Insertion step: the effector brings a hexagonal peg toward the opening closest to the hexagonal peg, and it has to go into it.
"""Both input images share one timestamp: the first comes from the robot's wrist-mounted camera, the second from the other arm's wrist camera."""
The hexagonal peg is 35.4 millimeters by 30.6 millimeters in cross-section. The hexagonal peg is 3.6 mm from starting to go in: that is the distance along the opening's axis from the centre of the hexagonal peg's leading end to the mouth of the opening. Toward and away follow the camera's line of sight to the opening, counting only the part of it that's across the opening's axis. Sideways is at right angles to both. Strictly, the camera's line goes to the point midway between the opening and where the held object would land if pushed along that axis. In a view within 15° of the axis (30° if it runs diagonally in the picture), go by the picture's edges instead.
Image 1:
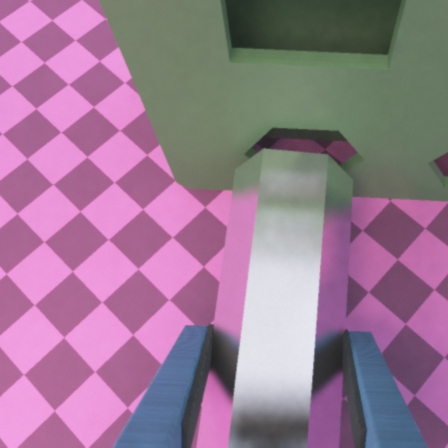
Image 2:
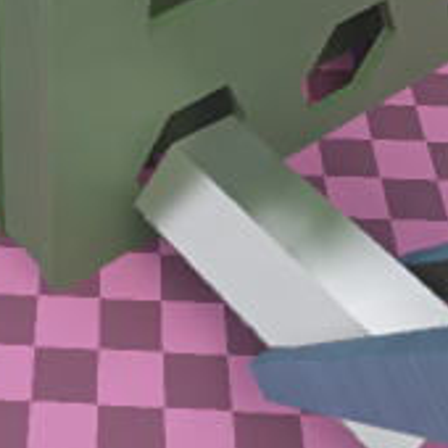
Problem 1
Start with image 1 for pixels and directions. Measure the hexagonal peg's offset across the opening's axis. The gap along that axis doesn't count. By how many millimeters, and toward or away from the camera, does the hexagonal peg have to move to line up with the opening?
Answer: 4.5 mm toward the camera.
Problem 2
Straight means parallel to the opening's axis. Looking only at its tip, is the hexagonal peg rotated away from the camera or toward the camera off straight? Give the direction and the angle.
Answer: Toward the camera, 3°
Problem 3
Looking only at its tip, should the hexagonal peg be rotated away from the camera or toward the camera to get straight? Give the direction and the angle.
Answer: Away from the camera, 3°
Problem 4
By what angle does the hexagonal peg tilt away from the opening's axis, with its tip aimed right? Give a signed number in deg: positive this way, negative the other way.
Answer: 2
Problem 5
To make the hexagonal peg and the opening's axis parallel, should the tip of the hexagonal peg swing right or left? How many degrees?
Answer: Left, 2°
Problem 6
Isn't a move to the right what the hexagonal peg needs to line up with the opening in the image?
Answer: Yes
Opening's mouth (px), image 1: [304, 157]
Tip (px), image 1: [294, 174]
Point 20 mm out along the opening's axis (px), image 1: [301, 219]
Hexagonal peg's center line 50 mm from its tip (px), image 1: [277, 345]
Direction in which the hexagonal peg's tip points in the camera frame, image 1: [0.09, -0.93, 0.37]
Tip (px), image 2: [192, 174]
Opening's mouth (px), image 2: [192, 147]
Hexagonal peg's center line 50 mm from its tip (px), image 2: [345, 321]
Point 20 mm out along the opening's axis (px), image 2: [252, 197]
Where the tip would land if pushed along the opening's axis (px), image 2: [182, 165]
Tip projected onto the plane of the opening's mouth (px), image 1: [294, 163]
